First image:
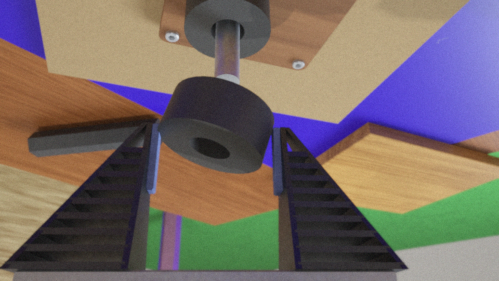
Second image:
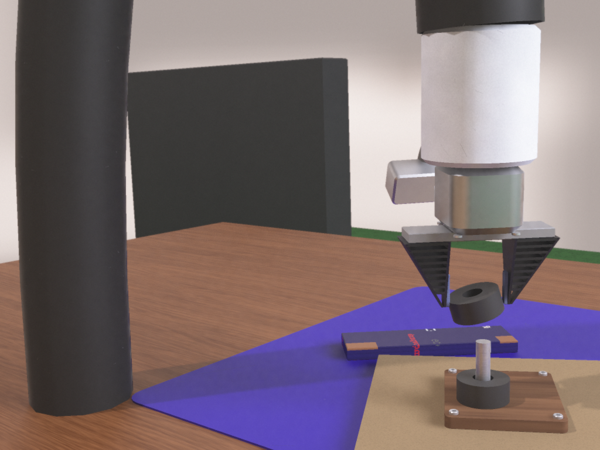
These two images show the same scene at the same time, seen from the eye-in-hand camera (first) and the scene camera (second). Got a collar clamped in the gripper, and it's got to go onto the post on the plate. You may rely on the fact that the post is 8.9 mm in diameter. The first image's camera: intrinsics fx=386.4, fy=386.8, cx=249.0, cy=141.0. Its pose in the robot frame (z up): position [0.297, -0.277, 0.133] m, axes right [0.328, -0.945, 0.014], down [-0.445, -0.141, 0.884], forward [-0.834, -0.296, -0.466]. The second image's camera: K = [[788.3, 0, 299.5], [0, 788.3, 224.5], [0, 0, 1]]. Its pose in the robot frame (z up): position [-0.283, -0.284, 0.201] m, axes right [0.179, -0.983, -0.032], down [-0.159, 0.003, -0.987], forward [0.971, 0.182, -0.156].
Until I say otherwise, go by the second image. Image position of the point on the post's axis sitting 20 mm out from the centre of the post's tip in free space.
[483, 309]

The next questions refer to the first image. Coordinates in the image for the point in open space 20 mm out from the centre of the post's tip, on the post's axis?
[226, 132]

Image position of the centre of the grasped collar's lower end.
[224, 108]

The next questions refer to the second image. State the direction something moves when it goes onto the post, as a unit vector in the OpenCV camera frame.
[0.03, 0.99, 0.16]

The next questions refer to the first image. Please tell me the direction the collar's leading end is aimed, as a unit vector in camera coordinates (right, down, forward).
[0.28, -0.86, 0.44]

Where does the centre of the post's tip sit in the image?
[226, 82]

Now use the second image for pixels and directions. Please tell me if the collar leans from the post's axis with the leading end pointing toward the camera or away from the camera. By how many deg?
7° away

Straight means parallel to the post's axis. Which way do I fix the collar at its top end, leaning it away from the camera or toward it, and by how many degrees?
Away from the camera, 7°

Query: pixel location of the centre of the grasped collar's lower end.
[478, 313]

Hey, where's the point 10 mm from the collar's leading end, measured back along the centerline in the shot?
[474, 299]

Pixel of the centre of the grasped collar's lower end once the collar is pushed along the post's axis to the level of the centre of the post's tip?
[478, 338]

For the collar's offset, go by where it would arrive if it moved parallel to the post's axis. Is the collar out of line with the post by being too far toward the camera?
No

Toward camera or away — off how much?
6.6 mm away from the camera.

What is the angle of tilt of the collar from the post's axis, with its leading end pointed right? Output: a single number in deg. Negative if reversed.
15

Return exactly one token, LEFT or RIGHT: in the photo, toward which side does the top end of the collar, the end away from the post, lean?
LEFT

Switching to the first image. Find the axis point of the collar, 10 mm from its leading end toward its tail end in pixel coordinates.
[214, 136]

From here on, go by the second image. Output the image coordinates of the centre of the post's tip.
[483, 341]

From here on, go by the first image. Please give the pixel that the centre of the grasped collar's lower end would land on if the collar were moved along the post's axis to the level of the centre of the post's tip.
[225, 69]

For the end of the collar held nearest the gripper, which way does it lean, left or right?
left

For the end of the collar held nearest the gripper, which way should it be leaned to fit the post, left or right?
right
